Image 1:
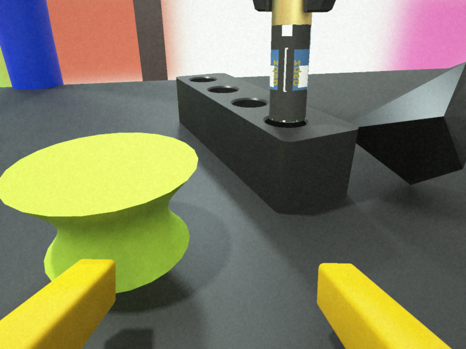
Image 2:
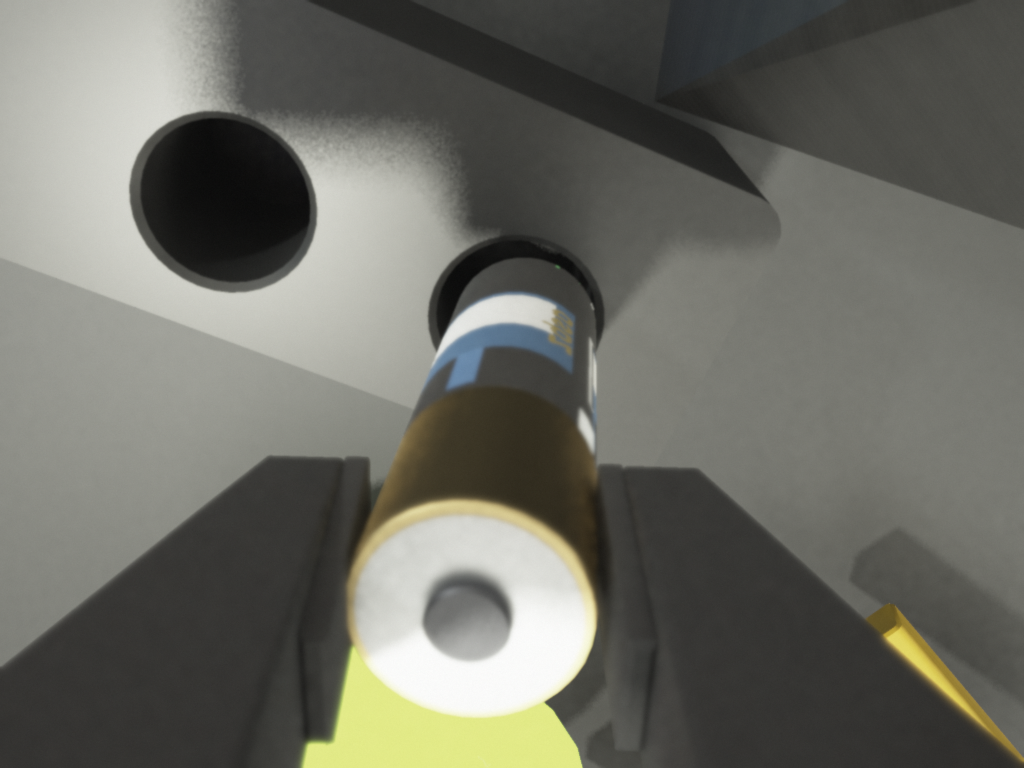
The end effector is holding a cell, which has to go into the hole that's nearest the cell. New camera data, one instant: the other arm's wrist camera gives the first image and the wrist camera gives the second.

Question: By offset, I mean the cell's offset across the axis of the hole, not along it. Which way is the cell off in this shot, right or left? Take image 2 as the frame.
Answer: It's off to the right.
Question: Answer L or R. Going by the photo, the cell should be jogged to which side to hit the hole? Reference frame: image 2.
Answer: L
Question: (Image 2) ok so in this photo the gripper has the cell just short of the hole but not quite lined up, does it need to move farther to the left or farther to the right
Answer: farther to the left
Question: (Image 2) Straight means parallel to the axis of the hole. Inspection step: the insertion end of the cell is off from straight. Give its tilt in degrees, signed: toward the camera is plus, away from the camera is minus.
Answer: -4°
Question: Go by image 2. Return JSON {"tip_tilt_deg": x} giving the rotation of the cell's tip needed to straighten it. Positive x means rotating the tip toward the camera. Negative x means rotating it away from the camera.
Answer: {"tip_tilt_deg": 4}
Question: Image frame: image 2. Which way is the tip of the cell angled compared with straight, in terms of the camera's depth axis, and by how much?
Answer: Away from the camera, 4°
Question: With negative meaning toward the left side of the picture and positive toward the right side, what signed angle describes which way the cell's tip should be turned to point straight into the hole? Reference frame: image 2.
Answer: -5°
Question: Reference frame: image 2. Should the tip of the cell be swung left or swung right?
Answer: It should be swung left.
